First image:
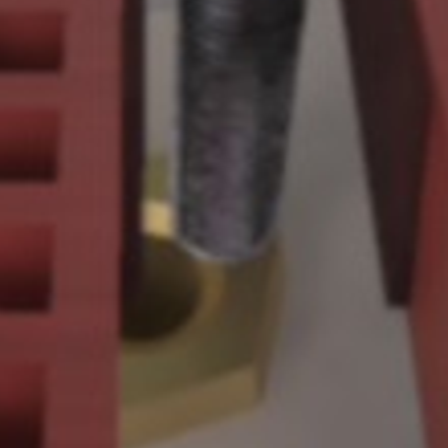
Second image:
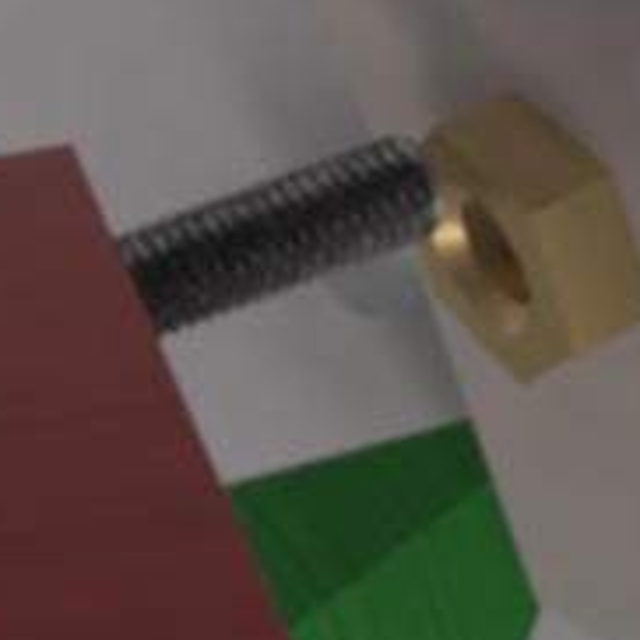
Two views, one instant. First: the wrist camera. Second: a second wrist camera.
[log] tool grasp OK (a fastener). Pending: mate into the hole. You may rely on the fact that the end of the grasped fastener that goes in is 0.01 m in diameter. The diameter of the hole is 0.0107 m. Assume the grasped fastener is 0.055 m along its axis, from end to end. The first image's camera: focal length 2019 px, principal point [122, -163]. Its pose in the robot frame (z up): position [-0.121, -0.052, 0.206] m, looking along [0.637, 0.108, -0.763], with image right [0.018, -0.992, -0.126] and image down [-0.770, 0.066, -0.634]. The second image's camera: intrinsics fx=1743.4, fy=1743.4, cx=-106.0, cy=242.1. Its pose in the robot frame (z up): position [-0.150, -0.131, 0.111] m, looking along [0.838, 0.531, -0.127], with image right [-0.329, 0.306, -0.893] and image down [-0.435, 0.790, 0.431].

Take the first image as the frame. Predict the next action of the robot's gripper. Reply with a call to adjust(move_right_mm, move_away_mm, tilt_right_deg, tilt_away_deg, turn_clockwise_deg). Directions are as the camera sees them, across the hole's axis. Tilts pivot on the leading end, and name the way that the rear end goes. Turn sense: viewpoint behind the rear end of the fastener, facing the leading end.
adjust(-8.1, -2.8, -7, 2, 0)
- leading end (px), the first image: [222, 214]
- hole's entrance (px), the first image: [141, 276]
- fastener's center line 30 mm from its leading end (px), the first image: [240, 23]
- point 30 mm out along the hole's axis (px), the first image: [94, 92]
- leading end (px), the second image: [414, 184]
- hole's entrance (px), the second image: [478, 259]
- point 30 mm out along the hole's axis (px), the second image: [184, 409]
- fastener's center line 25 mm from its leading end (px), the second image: [162, 277]
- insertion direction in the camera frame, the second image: [0.89, -0.43, 0.13]
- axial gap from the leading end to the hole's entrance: 3 mm
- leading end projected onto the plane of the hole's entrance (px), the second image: [438, 172]
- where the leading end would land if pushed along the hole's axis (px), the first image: [225, 228]
